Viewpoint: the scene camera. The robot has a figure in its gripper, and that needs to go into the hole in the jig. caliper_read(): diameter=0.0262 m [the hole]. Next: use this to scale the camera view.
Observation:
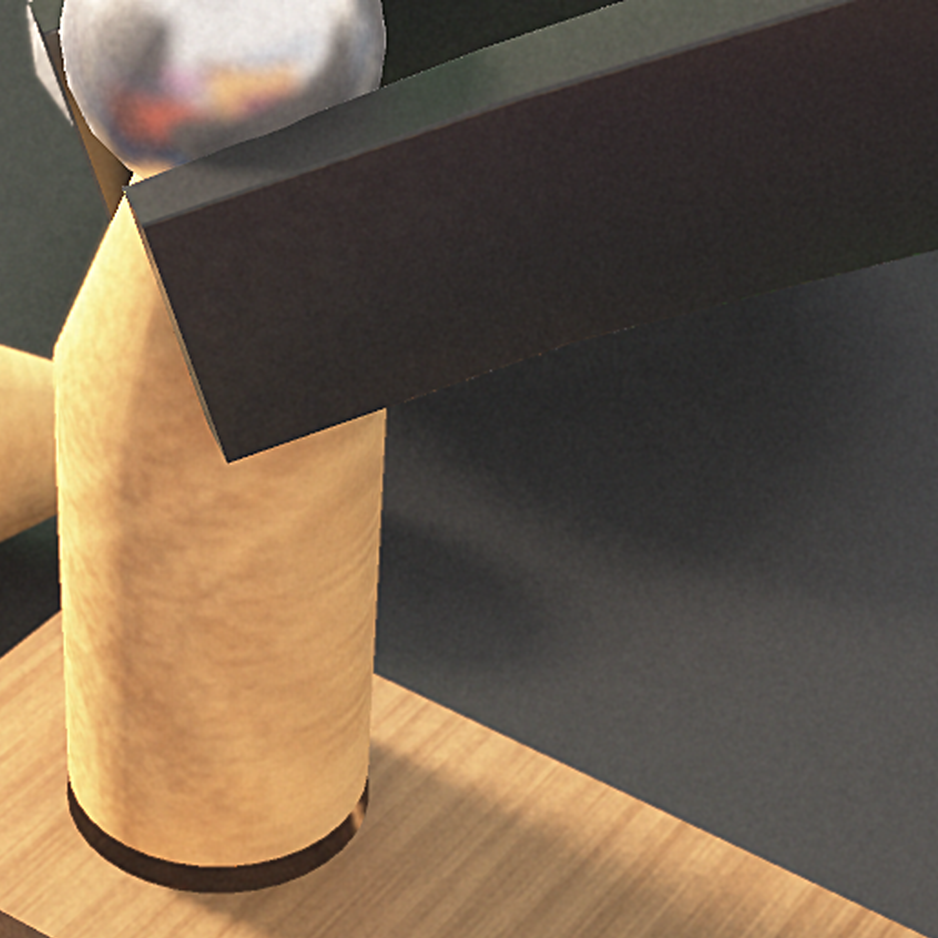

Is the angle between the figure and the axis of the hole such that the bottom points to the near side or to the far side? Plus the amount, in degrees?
0 deg

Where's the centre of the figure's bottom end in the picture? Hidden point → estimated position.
(219, 766)

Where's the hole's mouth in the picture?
(219, 787)

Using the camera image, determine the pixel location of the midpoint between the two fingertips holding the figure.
(126, 229)

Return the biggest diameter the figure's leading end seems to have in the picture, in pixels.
287 px

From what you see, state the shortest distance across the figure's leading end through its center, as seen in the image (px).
193 px

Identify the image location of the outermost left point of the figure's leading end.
(74, 766)

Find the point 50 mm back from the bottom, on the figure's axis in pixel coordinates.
(222, 280)

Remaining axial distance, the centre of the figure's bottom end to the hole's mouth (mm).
2.5 mm

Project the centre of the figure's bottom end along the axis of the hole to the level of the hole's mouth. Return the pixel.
(219, 787)
